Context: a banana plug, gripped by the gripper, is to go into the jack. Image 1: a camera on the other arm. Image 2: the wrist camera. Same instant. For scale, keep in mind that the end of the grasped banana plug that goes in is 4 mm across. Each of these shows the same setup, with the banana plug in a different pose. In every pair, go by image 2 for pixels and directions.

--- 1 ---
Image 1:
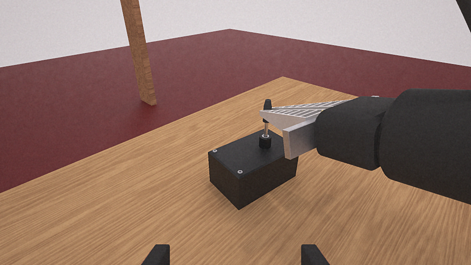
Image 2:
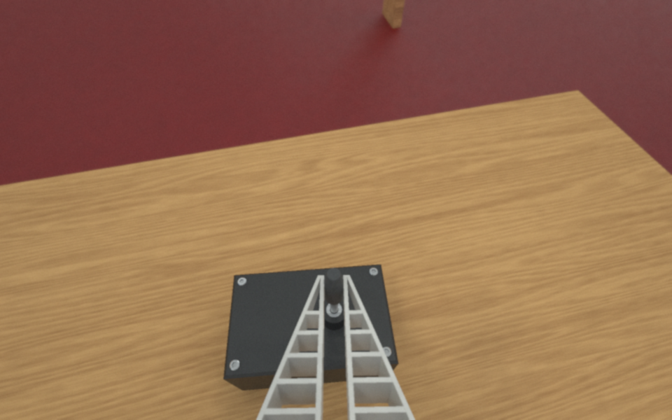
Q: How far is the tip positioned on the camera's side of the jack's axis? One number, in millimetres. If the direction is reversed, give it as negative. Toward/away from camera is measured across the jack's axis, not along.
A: 0
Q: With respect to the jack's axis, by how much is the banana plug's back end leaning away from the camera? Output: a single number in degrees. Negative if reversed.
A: 0.0
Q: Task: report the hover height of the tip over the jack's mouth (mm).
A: 0 mm

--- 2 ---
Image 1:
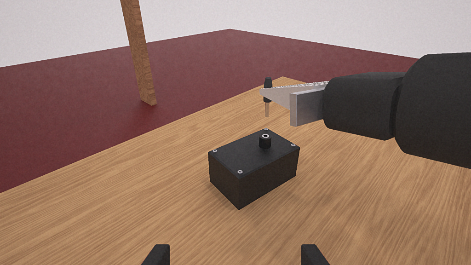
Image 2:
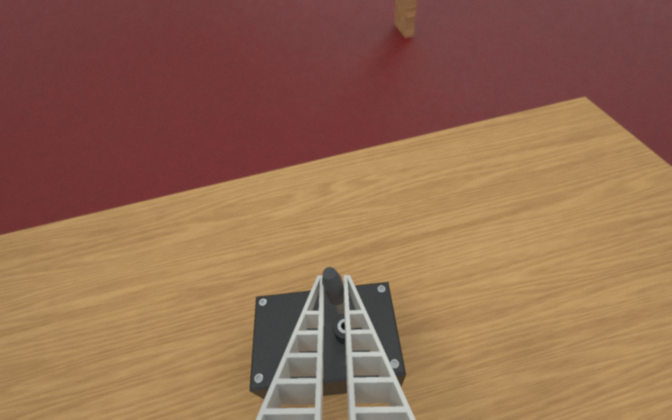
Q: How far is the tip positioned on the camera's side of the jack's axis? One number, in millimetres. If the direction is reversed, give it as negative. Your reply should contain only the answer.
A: 0
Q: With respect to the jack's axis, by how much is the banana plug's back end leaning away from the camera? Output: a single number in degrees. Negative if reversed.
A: 0.5
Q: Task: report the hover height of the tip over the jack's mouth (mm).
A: 23 mm

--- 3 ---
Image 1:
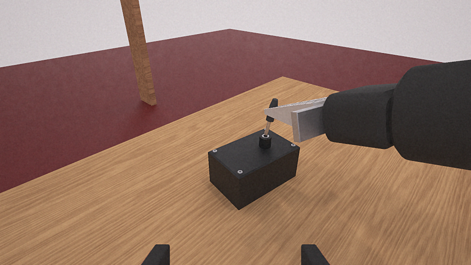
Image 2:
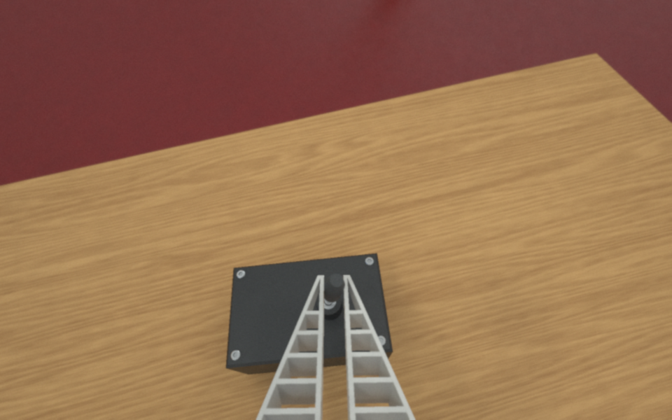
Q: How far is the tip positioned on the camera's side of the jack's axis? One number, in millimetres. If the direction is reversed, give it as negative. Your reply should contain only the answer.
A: 0
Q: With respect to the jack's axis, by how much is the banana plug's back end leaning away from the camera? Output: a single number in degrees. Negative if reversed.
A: -6.8
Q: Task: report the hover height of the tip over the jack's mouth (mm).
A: 1 mm

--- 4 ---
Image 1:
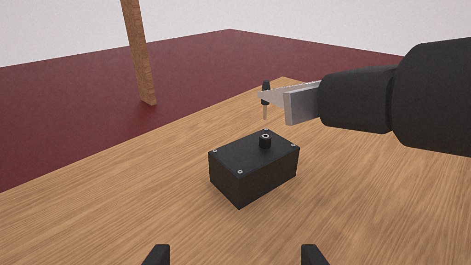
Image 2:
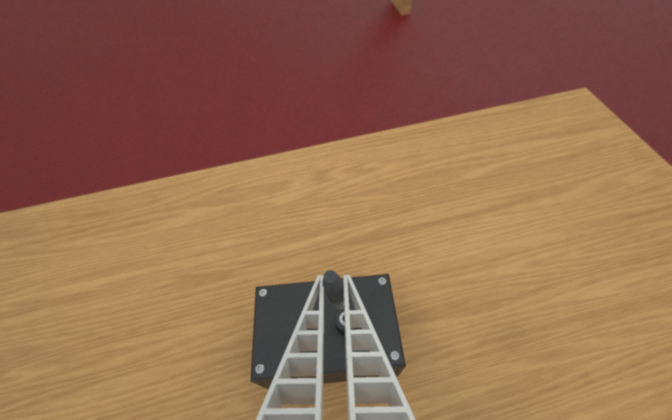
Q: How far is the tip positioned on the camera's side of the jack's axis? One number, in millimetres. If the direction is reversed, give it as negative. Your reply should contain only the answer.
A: -1
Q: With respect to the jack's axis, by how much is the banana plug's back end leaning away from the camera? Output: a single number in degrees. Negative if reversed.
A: -1.6
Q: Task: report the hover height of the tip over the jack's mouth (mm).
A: 21 mm

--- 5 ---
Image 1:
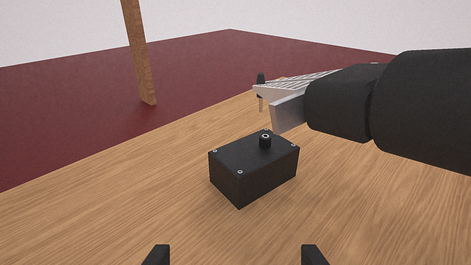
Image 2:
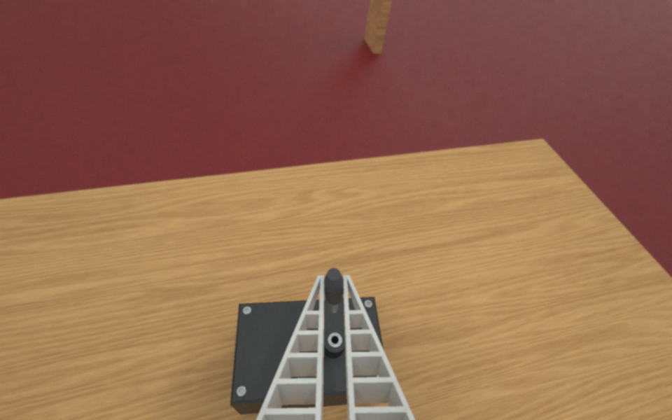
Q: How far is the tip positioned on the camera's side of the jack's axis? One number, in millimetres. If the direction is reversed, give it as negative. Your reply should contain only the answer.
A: -6
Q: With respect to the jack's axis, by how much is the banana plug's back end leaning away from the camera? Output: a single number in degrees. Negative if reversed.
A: -3.8
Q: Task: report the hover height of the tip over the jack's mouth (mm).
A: 27 mm

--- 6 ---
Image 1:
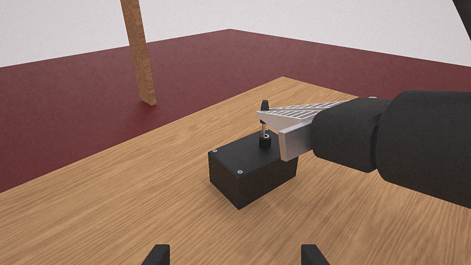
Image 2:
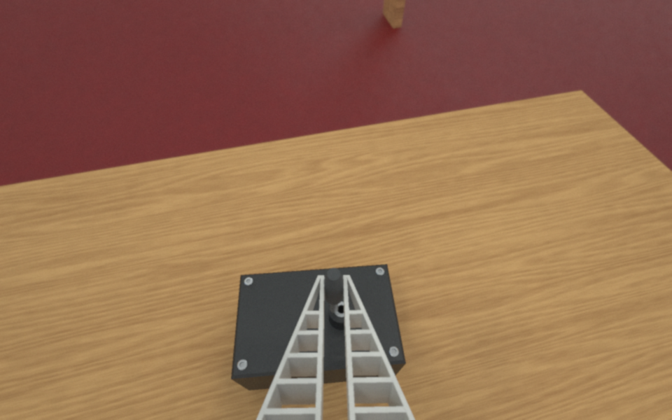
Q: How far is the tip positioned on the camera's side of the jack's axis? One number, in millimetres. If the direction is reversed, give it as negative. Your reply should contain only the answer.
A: 0
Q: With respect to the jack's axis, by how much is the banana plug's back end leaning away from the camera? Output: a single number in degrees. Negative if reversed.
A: 0.0
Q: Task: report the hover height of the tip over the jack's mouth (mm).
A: 0 mm
